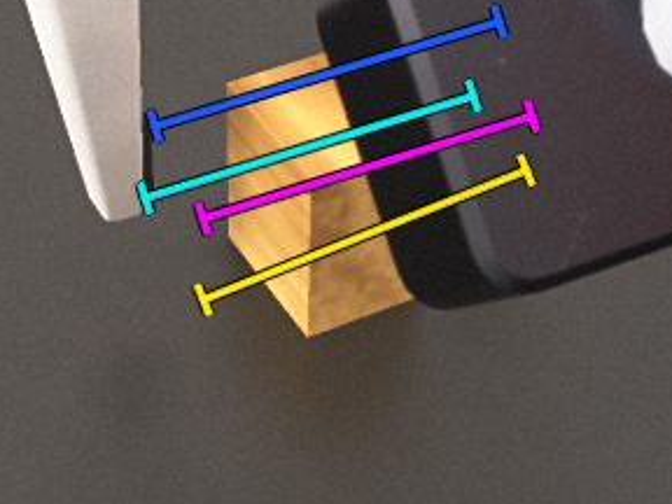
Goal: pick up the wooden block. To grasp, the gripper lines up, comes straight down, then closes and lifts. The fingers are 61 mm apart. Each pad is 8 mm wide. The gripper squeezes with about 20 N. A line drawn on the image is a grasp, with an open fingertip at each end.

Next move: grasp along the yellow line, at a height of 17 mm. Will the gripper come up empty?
No.
